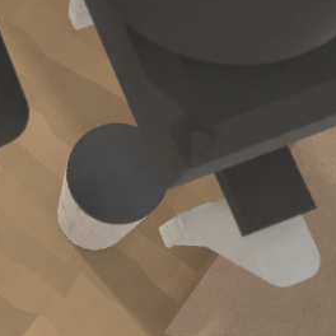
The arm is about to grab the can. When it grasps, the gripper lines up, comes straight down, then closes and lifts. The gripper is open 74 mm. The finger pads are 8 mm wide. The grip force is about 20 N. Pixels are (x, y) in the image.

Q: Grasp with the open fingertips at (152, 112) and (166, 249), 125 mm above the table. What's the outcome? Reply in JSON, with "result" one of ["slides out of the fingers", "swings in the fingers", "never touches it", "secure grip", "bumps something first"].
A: {"result": "slides out of the fingers"}
